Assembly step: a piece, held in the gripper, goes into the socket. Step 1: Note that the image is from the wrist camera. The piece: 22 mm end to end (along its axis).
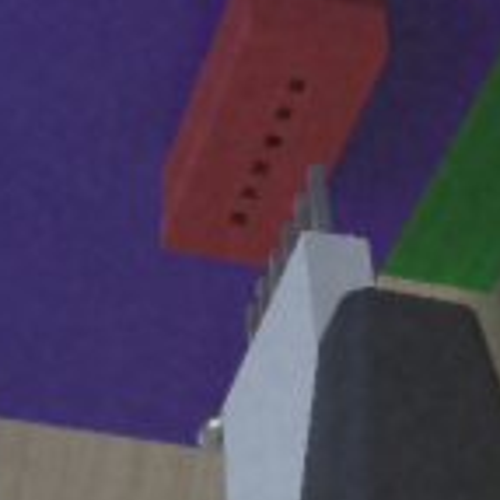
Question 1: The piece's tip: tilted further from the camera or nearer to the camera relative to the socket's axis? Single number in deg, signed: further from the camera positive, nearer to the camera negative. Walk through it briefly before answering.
Tip at [282, 240]
10 mm back along its center line: [296, 386]
If it were straight, that would be at [288, 388]
The difference has a component of 1.4 px nearer to the camera
At about 10.71 px/mm, that's 1.4 / 10.71 = 0.1 mm
Its tail end leans asin(0.1 / 10) = 1° that way, so its tip points further from the camera
Final answer: 1

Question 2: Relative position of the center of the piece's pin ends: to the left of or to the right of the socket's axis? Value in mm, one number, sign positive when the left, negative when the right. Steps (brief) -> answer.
Tip at [282, 240], socket at [268, 156]
Gap along the axis ≈ 7.4 mm
Pushed straight in, it lands at [279, 146]
Its miss has a component of 11.3 px to the right
Scale that way ≈ 16.12 px/mm
Offset = 11.3 / 16.12 = 0.7 mm
Final answer: -0.7
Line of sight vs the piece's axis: 51°
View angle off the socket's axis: 48°
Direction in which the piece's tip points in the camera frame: [-0.05, -0.65, 0.76]
